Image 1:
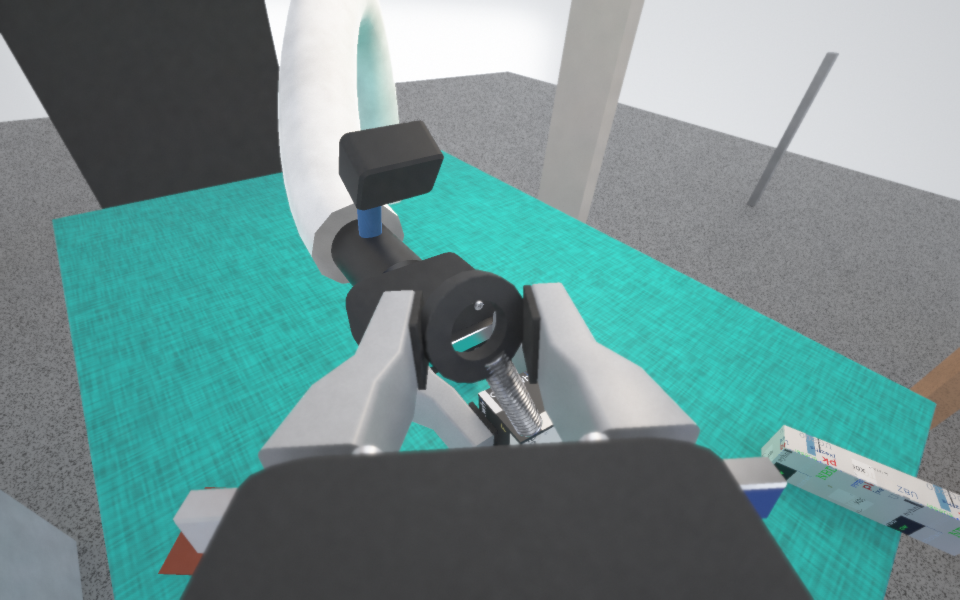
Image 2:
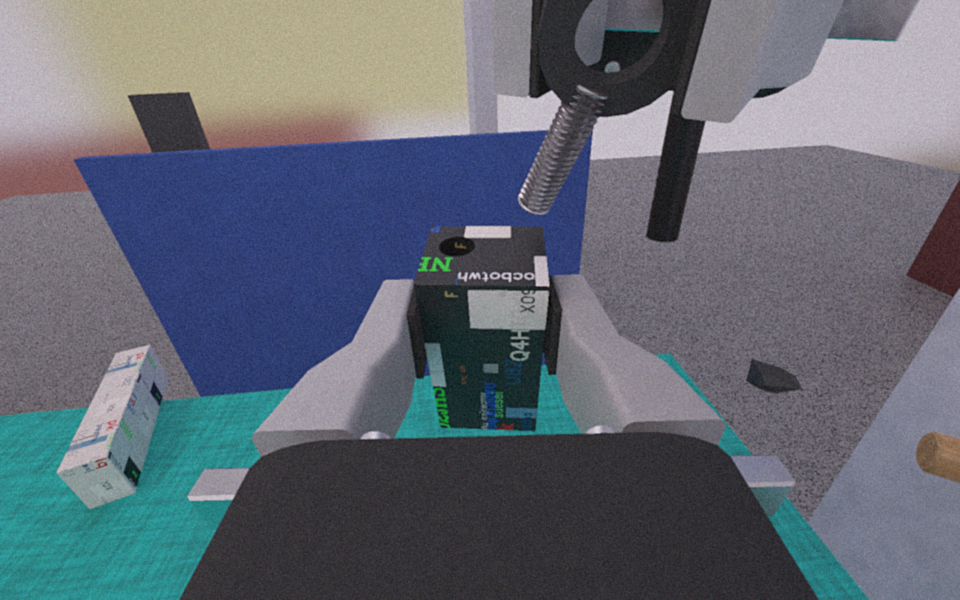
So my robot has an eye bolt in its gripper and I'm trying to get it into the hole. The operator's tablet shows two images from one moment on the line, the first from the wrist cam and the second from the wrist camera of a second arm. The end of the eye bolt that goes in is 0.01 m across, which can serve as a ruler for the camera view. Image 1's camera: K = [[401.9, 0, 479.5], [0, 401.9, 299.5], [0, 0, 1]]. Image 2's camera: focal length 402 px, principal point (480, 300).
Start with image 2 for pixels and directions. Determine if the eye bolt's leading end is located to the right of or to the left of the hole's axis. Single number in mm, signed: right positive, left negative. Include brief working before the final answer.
Leading end at (533, 204), hole at (457, 246)
Gap along the axis ≈ 7.1 mm
Pushed straight in, it lands at (532, 225)
Its miss has a component of 75.5 px right
Scale that way ≈ 3.44 px/mm
Offset = 75.5 / 3.44 = 21.9 mm
Answer: 21.9
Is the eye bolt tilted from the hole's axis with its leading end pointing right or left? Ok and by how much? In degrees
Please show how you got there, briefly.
Leading end at (533, 204)
30 mm back along its center line: (582, 104)
If it were straight, that would be at (539, 89)
The difference has a component of 41.0 px right
At about 4.28 px/mm, that's 41.0 / 4.28 = 9.6 mm
Its back end leans asin(9.6 / 30) = 19° that way, so its leading end points left
Answer: left, 19°
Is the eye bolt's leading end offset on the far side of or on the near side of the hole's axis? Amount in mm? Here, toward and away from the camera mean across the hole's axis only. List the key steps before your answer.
Image 2: leading end at (533, 204), hole at (457, 246)
Image 1: leading end at (529, 425), hole at (554, 395)
Let g be the gap along the axis, d the offset away from image 2's camera, and s the offset to the right in image 2
s ≈ 22.0 mm
In image 2 it looks 10.2 mm out along the axis: 0.84 g + 0.54 d - 0.06 s = 10.2
In image 1 it looks -11.0 mm out along the axis: 0.72 g - 0.48 d - 0.51 s = -11.0
Solving: g = 7.1 mm, d = 10.2 mm
Answer: far side, 10.2 mm
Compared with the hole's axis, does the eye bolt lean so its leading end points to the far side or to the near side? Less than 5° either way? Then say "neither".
far side
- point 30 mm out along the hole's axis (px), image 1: (559, 333)
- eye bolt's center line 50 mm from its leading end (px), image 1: (468, 315)
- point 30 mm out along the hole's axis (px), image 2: (447, 138)
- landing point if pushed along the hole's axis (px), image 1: (528, 439)
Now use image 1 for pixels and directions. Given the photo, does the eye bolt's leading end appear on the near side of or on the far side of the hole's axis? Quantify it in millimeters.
near side, 22.8 mm
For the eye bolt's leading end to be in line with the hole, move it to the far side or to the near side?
far side
